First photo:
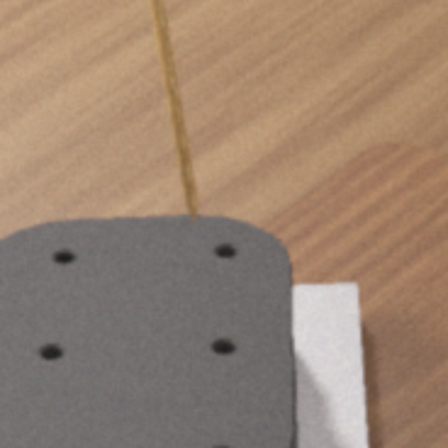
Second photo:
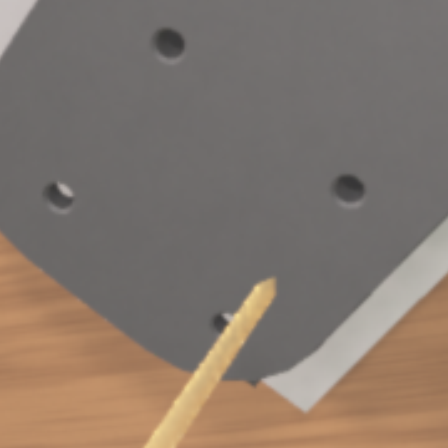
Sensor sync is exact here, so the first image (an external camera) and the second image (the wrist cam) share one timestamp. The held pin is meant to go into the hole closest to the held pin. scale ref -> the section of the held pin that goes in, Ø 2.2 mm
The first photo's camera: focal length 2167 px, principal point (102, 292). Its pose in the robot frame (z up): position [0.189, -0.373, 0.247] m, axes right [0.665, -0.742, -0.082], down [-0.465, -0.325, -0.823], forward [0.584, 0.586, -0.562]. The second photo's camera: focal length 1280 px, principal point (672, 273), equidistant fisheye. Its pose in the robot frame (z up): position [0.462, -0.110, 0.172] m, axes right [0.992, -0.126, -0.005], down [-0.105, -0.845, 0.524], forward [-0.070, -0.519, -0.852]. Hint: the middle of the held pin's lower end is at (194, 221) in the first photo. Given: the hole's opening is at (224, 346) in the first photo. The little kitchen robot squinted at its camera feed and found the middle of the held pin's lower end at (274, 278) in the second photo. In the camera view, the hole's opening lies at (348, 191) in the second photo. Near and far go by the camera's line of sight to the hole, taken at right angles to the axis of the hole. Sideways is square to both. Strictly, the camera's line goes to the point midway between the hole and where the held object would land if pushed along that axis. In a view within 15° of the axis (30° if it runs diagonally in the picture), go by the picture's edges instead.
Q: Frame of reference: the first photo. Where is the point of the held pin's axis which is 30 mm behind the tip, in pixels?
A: (165, 50)

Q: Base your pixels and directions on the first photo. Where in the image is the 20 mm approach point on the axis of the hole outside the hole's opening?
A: (218, 247)

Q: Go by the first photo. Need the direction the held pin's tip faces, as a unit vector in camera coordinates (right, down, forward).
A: [0.17, 0.87, 0.46]

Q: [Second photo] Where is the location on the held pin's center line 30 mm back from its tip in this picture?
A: (181, 415)

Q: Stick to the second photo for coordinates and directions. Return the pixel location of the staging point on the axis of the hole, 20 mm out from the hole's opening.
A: (310, 274)

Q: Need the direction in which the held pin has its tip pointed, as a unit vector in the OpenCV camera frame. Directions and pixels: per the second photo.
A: [0.00, -0.40, 0.92]

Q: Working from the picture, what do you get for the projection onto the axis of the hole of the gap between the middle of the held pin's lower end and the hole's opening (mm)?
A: 25 mm

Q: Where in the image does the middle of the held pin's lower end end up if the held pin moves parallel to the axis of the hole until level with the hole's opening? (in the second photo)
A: (327, 173)

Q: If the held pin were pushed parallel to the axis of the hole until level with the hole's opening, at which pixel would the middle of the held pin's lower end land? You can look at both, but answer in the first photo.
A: (203, 346)

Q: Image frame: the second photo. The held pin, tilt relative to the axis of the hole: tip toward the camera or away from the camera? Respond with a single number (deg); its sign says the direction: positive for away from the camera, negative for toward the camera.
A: 7

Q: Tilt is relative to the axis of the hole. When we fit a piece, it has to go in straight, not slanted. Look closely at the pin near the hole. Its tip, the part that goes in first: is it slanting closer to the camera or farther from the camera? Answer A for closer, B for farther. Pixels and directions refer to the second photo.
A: B

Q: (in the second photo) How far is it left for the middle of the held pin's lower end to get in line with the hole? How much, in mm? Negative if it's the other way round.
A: -3

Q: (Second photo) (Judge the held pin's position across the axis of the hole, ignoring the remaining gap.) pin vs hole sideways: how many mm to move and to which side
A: 3 mm, right

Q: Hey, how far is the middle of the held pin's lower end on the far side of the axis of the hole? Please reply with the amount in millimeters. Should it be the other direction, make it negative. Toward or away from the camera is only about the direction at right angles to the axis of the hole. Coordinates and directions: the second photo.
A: -1

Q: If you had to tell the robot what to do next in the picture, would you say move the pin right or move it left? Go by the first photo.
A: I'd say move it right.
